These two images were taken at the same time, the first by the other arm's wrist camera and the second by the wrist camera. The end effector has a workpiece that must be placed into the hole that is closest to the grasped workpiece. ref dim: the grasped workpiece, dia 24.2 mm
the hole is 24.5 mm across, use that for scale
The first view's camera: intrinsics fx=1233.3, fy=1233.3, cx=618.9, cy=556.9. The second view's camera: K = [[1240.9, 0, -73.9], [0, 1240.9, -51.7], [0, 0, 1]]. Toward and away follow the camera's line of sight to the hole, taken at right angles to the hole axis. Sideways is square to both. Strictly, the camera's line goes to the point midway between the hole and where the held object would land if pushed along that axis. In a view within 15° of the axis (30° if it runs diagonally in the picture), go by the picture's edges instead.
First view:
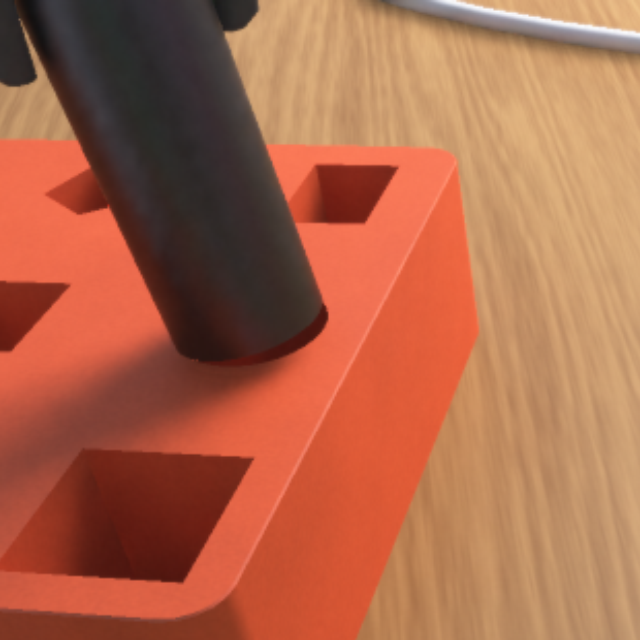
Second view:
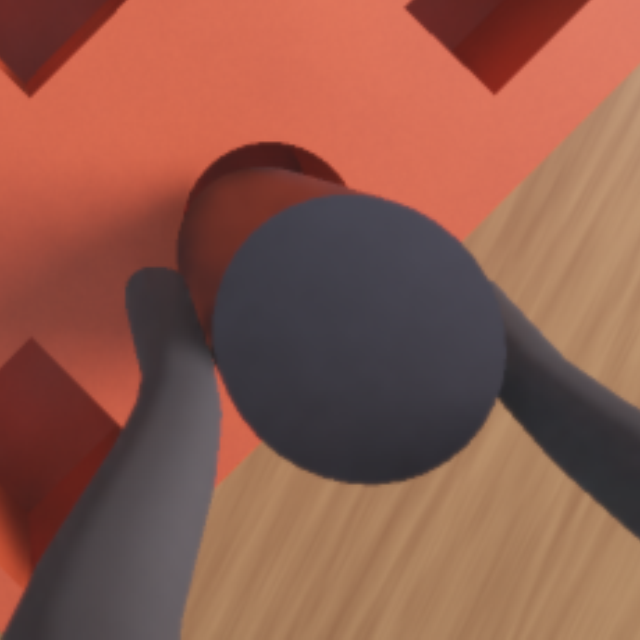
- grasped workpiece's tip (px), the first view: [248, 319]
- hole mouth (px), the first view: [252, 324]
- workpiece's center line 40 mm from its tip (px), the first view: [142, 66]
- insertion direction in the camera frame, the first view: [0.04, 0.74, 0.67]
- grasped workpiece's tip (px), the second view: [266, 256]
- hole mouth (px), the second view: [270, 229]
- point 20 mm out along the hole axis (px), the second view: [306, 260]
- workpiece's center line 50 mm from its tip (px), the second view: [327, 310]
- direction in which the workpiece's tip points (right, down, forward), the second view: [0.15, 0.14, 0.98]
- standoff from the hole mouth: 0.003 m
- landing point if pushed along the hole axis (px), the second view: [261, 251]
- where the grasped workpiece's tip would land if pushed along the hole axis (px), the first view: [252, 335]
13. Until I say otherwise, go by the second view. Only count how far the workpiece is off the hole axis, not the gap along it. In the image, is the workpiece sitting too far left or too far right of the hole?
Left
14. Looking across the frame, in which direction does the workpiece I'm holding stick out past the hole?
To the left.
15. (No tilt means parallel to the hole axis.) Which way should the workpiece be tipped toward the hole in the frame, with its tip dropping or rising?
rising
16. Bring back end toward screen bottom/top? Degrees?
Toward screen bottom, 6°
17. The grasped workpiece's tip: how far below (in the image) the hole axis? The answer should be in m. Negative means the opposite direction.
0.003
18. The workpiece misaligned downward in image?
Yes
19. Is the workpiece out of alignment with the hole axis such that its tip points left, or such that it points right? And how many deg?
right, 5°
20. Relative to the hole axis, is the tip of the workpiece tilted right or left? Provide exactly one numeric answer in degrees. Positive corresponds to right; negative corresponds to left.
5
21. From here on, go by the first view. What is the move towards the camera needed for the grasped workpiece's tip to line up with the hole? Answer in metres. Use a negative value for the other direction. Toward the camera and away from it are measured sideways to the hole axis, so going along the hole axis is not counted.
-0.003
